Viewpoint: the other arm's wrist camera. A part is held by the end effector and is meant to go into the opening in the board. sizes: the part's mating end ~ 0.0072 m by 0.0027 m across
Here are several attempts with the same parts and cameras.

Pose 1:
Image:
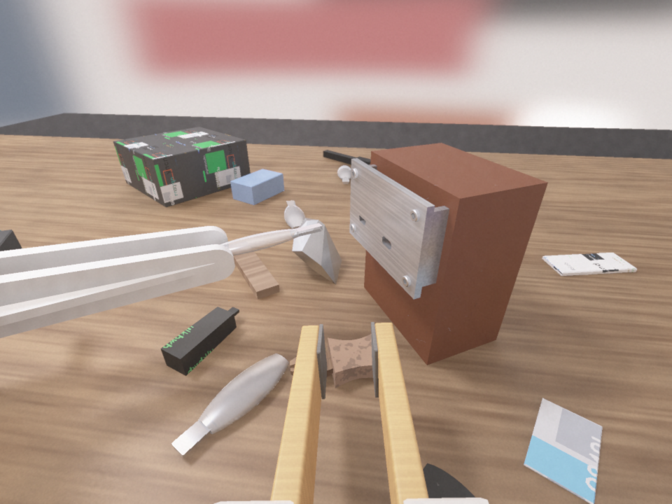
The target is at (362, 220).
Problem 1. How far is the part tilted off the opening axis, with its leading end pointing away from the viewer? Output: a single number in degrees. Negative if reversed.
-8
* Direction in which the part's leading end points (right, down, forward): [0.95, -0.24, 0.20]

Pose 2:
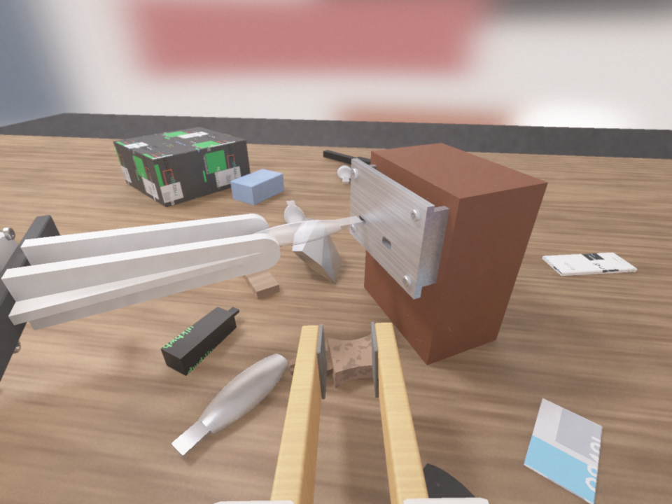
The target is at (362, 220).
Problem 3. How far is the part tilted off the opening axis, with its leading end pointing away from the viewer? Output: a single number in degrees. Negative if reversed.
0
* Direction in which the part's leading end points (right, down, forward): [0.92, -0.20, 0.33]

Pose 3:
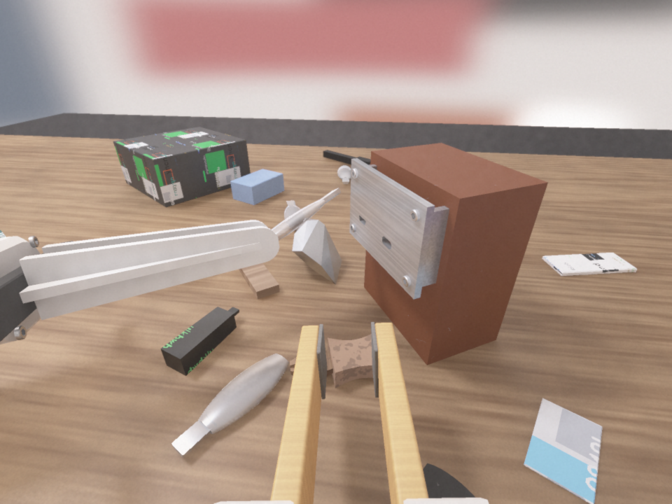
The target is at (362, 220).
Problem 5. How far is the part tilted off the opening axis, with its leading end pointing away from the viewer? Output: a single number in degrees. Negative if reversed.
11
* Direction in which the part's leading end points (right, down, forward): [0.71, -0.57, 0.41]

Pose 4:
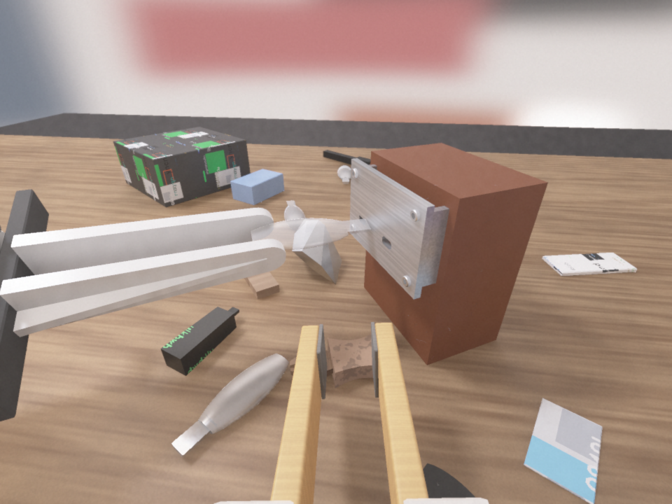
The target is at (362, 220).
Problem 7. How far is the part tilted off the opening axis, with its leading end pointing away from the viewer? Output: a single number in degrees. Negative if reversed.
0
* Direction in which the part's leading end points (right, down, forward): [0.93, -0.13, 0.33]

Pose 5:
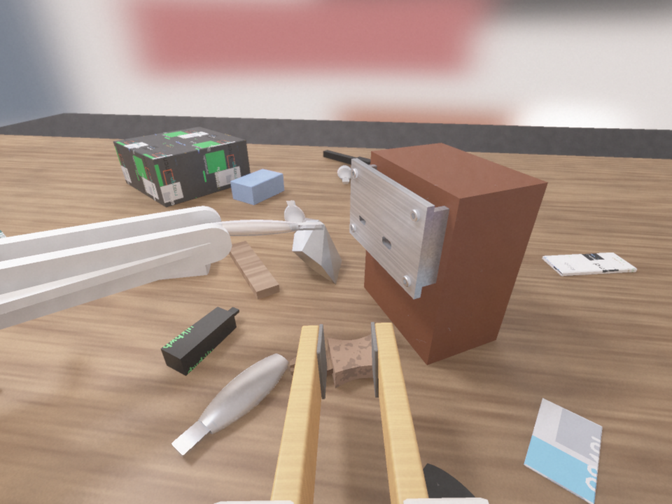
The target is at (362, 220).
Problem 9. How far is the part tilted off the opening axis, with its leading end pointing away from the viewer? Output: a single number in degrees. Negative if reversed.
-7
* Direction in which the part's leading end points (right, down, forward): [0.97, -0.04, 0.23]

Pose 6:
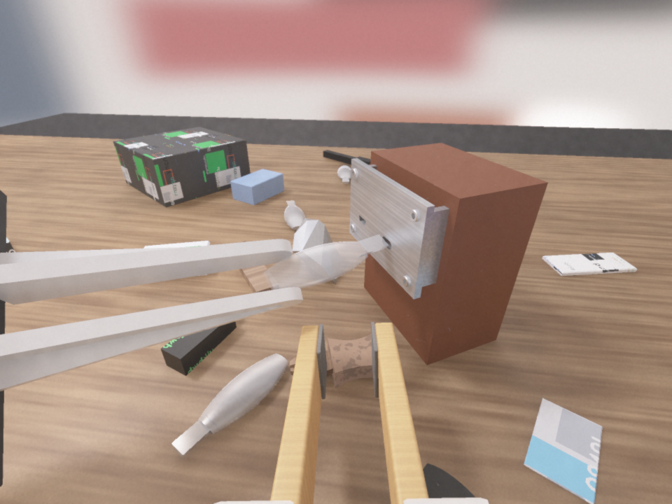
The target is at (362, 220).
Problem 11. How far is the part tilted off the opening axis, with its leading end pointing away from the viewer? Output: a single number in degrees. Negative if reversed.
9
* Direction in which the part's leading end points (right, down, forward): [0.84, -0.29, 0.46]

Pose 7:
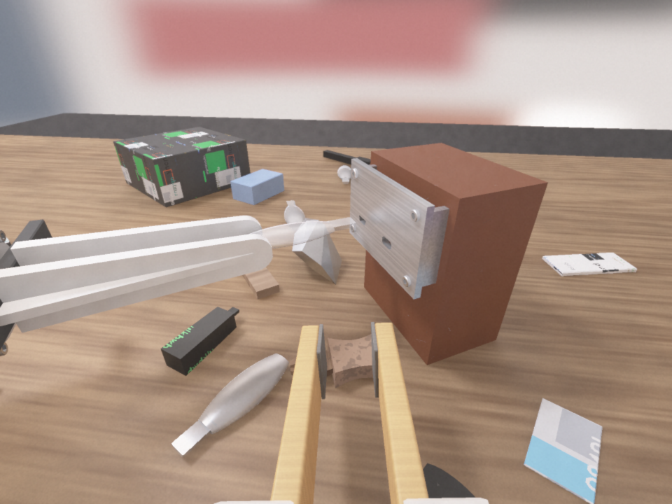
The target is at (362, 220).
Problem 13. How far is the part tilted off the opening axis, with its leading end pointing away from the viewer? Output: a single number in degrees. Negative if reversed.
0
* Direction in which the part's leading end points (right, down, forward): [0.92, -0.20, 0.33]

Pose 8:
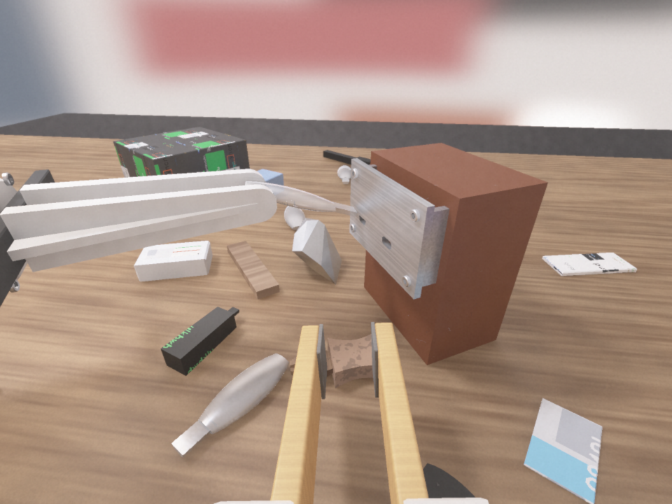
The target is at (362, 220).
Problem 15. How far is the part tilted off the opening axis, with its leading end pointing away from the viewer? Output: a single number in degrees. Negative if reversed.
3
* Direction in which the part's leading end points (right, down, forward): [0.91, 0.17, 0.38]
